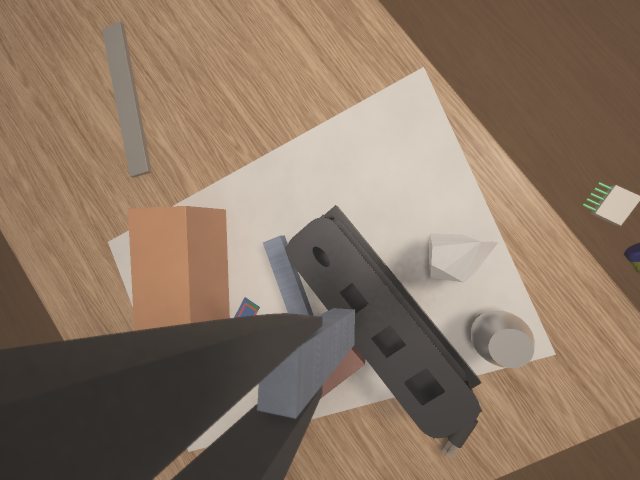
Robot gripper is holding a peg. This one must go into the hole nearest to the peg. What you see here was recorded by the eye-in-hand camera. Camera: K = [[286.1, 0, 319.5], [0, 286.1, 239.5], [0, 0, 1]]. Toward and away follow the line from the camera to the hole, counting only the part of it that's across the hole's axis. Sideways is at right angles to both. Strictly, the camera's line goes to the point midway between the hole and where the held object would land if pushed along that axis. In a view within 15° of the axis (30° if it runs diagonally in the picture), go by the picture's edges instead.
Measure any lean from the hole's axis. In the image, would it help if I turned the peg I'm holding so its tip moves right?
No

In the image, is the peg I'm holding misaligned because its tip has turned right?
Yes

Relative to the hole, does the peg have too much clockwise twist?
Yes.

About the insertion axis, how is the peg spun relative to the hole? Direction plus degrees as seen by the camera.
CW 39°

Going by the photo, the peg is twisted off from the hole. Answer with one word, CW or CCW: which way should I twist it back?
CCW

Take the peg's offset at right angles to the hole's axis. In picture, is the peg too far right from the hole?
Yes

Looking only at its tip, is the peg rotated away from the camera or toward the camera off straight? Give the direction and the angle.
Away from the camera, 6°

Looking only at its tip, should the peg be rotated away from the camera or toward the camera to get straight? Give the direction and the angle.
Toward the camera, 6°
